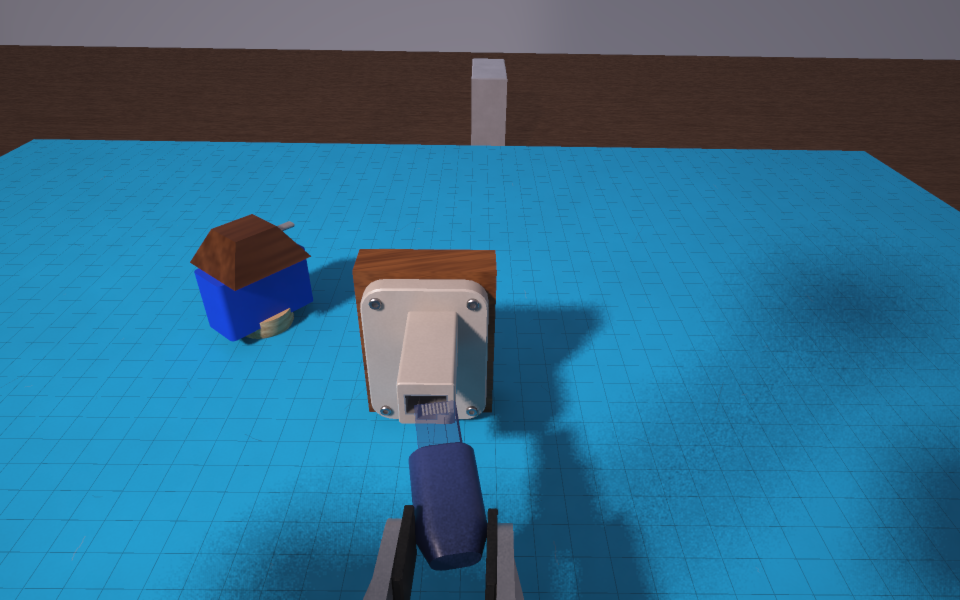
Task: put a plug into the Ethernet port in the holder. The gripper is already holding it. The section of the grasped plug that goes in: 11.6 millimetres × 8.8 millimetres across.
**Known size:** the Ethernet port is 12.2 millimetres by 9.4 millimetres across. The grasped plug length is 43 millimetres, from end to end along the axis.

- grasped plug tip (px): [434, 409]
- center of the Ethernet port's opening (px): [426, 404]
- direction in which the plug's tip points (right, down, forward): [-0.17, -0.69, 0.70]
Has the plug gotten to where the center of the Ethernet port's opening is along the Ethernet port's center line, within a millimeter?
no
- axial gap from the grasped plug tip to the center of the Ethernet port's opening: 0.008 m
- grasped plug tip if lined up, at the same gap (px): [424, 424]
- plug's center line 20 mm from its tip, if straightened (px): [430, 464]
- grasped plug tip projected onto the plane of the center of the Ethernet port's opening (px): [436, 389]
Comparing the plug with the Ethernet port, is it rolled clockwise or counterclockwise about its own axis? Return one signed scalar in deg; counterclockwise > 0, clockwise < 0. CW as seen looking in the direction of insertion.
0
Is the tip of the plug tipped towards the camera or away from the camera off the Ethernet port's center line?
towards
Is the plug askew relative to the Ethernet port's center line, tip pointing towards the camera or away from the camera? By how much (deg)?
10° towards
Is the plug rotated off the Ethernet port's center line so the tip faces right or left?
left
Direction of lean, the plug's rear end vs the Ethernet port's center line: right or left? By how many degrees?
10° right
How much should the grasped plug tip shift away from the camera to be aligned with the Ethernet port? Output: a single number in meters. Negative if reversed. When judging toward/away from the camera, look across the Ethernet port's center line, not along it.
0.006
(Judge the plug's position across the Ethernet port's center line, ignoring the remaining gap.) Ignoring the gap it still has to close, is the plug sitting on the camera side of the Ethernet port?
Yes
